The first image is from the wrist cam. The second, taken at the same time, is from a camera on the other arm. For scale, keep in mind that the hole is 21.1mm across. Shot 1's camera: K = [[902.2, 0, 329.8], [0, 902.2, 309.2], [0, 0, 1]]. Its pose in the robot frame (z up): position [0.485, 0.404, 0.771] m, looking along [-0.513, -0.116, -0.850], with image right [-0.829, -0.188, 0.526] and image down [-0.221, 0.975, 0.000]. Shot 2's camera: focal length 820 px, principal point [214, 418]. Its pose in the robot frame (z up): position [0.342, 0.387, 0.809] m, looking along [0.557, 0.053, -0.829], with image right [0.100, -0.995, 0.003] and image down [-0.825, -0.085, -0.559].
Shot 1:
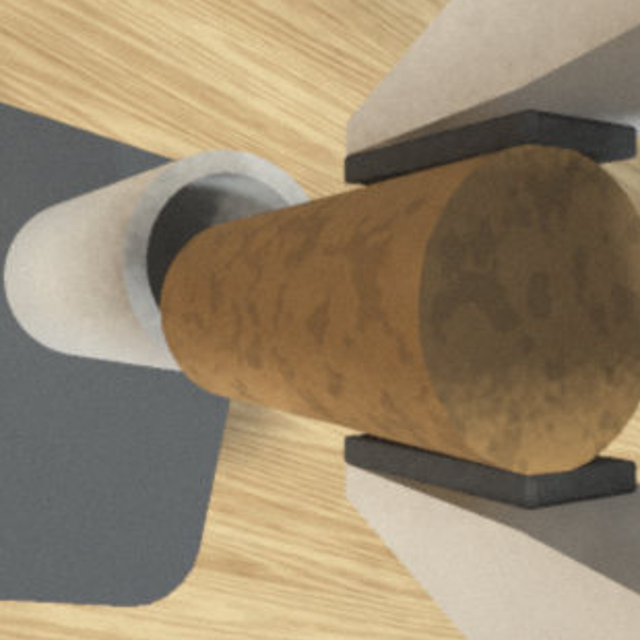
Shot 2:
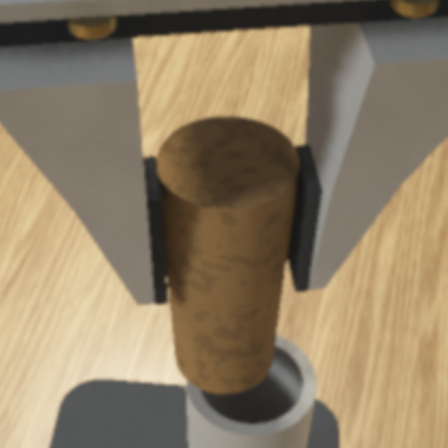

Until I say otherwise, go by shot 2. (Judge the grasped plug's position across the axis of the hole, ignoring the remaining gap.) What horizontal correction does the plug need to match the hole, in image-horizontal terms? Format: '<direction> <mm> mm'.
right 6 mm

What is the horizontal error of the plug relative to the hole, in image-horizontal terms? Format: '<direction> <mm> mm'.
left 6 mm

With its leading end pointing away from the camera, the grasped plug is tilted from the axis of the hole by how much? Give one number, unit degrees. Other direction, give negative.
-1

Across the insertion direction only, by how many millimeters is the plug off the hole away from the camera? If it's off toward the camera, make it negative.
+1 mm
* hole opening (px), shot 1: [232, 263]
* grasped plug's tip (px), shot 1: [244, 309]
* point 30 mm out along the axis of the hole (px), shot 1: [380, 248]
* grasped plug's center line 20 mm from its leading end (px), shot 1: [342, 309]
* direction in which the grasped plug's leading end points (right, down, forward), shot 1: [-0.52, 0.00, 0.86]
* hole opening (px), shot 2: [251, 380]
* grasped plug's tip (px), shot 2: [224, 354]
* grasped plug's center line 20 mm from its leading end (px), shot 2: [225, 281]
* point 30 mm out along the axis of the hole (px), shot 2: [258, 275]
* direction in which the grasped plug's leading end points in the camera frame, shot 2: [0.00, 0.57, 0.82]
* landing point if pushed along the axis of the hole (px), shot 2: [223, 375]
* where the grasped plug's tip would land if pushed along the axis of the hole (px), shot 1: [217, 309]
